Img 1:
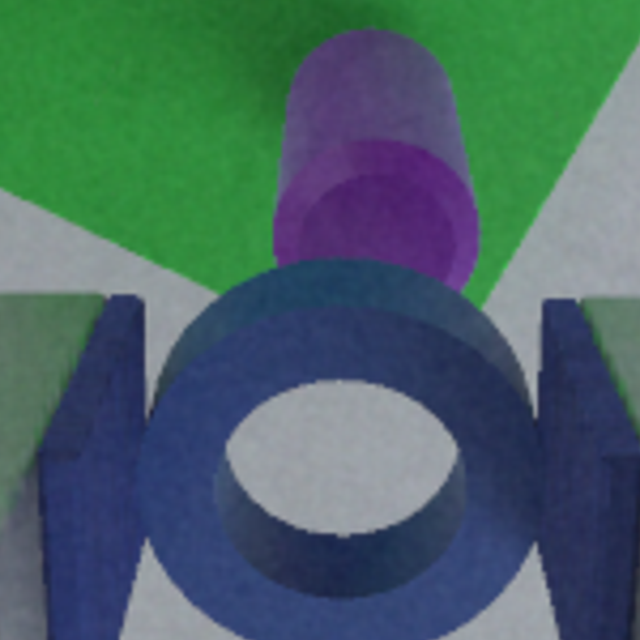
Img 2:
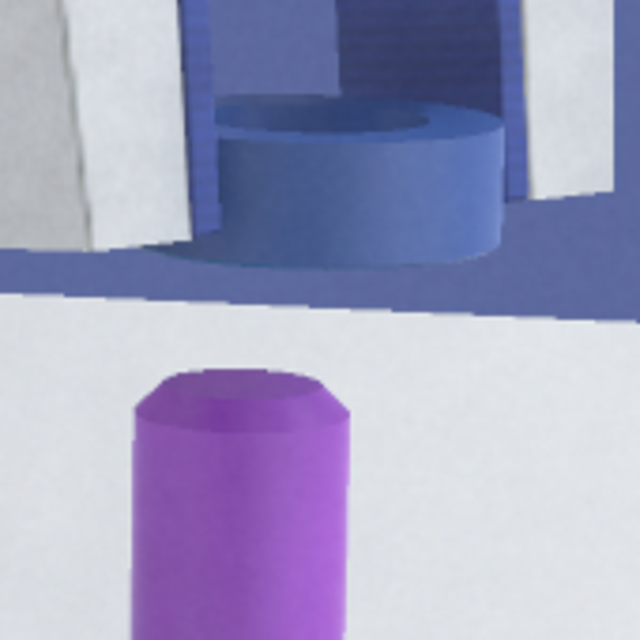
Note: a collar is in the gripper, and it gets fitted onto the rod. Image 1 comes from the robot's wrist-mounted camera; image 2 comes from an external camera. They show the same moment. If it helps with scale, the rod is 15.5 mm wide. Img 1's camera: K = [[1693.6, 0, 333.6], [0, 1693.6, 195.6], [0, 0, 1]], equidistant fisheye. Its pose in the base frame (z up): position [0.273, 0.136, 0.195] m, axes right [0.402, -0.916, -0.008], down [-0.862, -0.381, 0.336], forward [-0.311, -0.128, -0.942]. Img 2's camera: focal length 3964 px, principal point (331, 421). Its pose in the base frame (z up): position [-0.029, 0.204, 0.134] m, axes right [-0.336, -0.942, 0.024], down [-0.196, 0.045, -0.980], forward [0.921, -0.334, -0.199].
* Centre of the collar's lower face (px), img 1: (341, 433)
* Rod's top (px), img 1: (377, 248)
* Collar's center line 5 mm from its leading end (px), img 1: (341, 468)
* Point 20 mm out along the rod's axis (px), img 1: (382, 365)
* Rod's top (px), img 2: (242, 383)
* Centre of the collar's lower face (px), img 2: (307, 239)
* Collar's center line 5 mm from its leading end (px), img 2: (309, 166)
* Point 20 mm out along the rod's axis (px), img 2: (248, 103)
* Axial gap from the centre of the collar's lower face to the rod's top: 11.8 mm
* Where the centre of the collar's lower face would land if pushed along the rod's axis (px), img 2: (304, 408)
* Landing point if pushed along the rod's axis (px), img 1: (342, 360)

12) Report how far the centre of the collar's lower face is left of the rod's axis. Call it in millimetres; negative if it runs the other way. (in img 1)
2.7

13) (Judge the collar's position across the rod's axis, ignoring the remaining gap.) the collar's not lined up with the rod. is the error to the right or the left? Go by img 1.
to the left

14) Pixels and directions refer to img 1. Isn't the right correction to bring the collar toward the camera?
Yes

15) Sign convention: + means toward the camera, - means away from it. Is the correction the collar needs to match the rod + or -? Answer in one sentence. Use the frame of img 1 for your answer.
The correction is +.

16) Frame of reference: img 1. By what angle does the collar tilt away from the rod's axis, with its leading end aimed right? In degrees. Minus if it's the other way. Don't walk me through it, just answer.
0

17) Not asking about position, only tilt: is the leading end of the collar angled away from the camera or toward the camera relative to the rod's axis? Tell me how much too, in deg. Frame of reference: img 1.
0°
